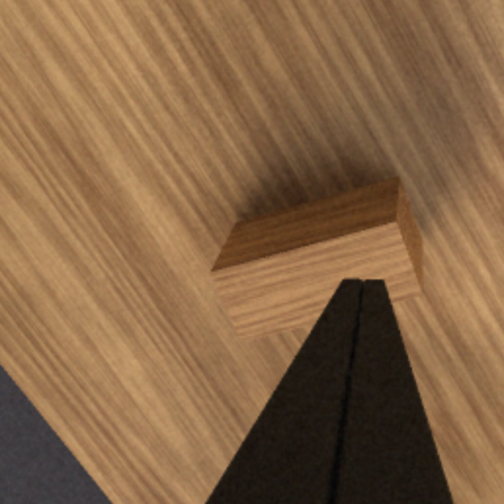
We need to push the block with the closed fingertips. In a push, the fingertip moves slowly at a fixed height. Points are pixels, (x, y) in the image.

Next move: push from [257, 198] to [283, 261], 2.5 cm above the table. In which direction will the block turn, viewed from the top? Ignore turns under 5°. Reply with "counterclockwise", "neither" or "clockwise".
counterclockwise

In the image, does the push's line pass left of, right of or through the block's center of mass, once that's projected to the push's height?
Left of it

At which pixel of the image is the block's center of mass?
[323, 256]

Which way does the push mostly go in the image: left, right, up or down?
down
